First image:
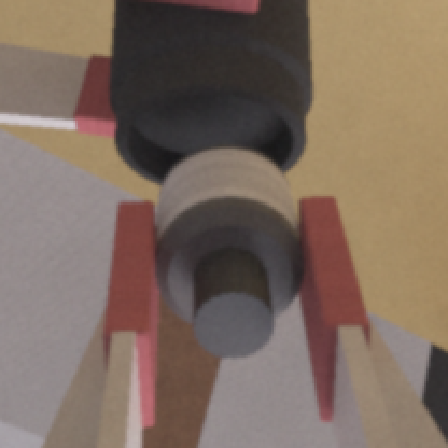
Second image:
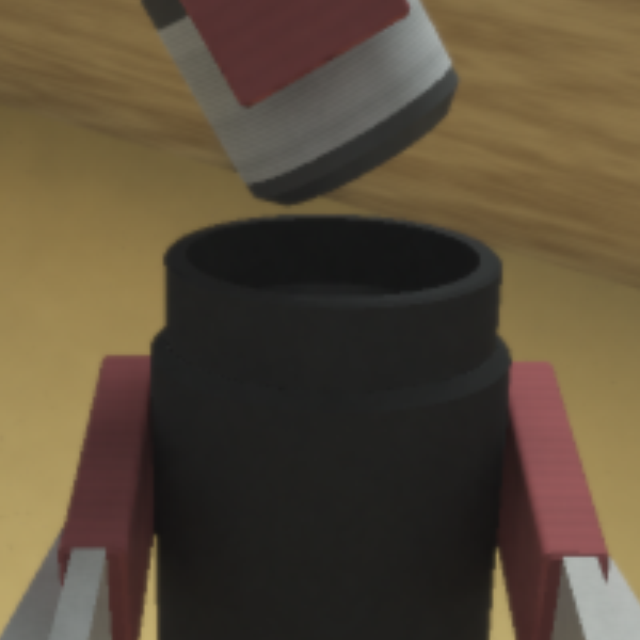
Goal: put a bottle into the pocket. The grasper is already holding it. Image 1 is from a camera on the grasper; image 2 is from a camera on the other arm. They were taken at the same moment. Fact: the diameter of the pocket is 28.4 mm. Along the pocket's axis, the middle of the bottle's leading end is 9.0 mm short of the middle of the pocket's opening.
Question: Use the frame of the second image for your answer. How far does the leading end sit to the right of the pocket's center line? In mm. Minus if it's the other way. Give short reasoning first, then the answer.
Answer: Leading end at (364, 155), pocket at (332, 253)
Gap along the axis ≈ 9.0 mm
Pushed straight in, it lands at (360, 247)
Its miss has a component of 27.6 px to the right
Scale that way ≈ 10.27 px/mm
Offset = 27.6 / 10.27 = 2.7 mm
Final answer: +2.7

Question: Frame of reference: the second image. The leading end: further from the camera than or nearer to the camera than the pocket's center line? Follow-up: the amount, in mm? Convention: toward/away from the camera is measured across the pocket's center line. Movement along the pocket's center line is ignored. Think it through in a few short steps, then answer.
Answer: The second image: leading end at (364, 155), pocket at (332, 253)
The first image: leading end at (224, 199), pocket at (210, 145)
Let g be the gap along the axis, d the offset away from the second image's camera, and s the offset to the right in the second image
s ≈ 2.7 mm
In the second image it looks 9.4 mm out along the axis: 0.96 g + 0.26 d = 9.4
In the first image it looks 2.5 mm across the axis (right is positive): 1.0 d - 0.03 s = 2.5
Solving: g = 9.1 mm, d = 2.6 mm
Final answer: 2.6 mm further
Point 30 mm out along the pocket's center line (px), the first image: (208, 305)
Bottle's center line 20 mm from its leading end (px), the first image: (229, 262)
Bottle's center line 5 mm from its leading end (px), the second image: (338, 108)
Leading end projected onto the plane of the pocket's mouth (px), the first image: (224, 154)

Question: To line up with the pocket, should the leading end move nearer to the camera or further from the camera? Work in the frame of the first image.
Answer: Nearer

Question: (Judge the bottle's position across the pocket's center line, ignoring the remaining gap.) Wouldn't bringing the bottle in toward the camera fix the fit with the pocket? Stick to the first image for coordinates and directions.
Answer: Yes
